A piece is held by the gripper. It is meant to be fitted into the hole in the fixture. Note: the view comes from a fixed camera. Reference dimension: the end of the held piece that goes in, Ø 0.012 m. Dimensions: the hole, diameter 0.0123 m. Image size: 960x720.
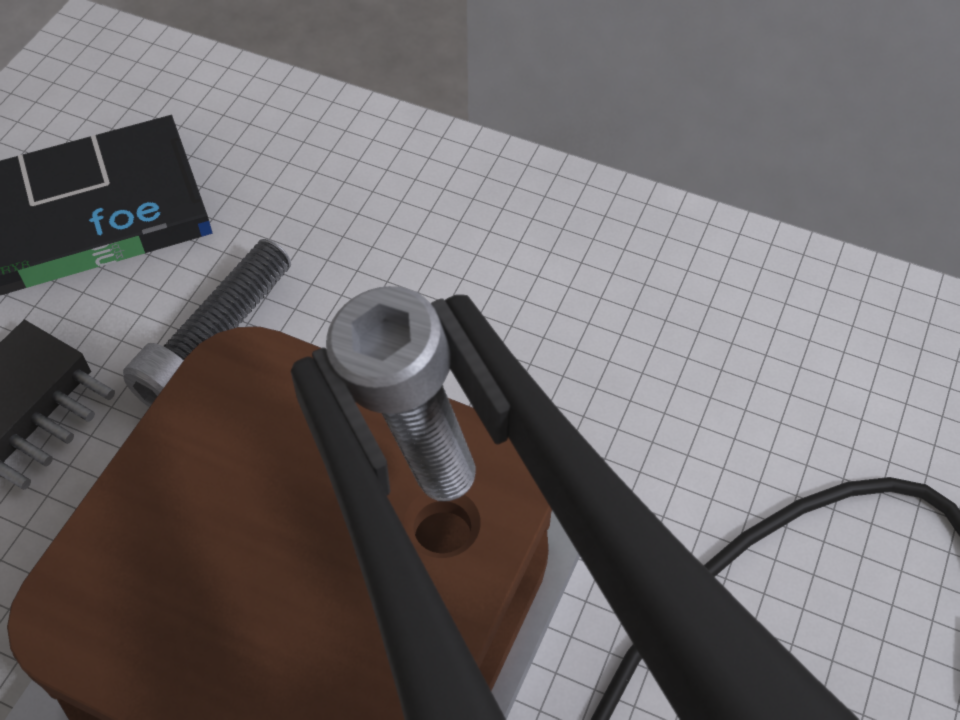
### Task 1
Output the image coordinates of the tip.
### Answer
(447, 474)

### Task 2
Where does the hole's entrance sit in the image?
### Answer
(442, 522)

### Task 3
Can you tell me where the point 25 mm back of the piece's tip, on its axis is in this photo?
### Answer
(421, 419)

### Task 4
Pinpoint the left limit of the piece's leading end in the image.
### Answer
(418, 478)

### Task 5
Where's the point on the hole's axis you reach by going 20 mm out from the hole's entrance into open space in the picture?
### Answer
(439, 477)

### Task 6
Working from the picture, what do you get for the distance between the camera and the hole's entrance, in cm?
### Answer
25.5 cm

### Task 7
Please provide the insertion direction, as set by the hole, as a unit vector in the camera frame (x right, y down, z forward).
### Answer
[0.00, 0.56, 0.83]

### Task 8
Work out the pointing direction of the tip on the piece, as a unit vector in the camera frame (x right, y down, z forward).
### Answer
[0.16, 0.48, 0.86]

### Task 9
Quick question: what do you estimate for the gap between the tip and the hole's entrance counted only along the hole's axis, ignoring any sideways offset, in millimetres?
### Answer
19.8 mm

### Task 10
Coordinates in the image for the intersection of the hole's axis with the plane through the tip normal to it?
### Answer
(439, 478)

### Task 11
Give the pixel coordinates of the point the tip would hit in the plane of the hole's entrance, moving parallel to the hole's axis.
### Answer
(449, 519)

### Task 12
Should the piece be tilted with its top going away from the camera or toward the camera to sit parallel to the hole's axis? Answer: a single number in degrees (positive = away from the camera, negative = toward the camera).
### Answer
3.9

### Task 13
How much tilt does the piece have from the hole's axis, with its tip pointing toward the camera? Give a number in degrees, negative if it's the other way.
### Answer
-3.9

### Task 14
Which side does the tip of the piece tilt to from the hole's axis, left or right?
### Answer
right

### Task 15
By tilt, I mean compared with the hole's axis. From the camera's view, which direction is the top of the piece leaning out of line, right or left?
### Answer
Left

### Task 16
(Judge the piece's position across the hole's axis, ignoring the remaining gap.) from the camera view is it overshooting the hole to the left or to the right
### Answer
to the right

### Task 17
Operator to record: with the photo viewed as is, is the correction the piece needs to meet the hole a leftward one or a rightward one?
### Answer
Leftward

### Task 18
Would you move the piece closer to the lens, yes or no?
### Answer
Yes
